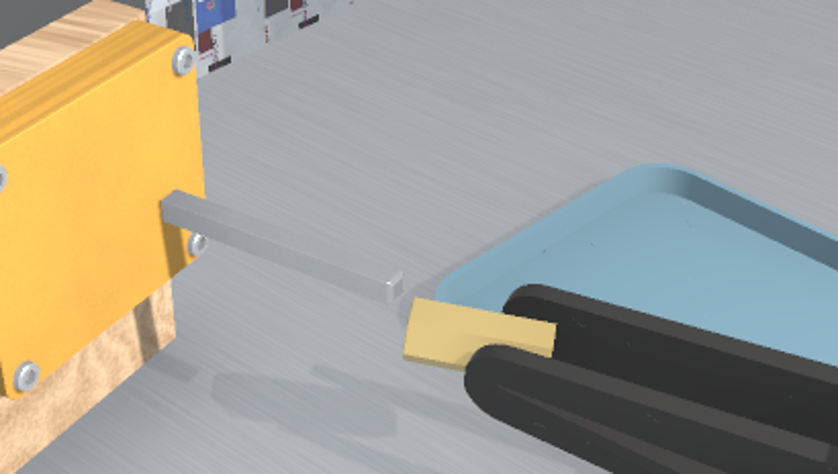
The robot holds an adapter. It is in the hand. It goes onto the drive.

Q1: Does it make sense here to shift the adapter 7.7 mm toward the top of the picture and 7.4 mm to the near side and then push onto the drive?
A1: No. Tilt the adapter's tail end 10° toward the bottom of the picture and 20° to the near side, pivoting on its leading end. Turn it 9° clockwise, as seen from its tail end. Then make that move, and guide it straight on.

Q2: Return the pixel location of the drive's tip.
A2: (398, 289)

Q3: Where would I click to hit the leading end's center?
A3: (408, 328)

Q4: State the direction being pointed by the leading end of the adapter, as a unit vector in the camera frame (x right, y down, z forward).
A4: [-0.98, -0.18, 0.07]

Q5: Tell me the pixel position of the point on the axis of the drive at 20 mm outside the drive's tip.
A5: (475, 317)

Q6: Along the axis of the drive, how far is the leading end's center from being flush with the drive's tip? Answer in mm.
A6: 2.6 mm

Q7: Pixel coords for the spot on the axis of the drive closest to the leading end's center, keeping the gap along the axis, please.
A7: (408, 292)

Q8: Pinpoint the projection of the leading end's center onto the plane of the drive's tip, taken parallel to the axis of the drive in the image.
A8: (398, 325)
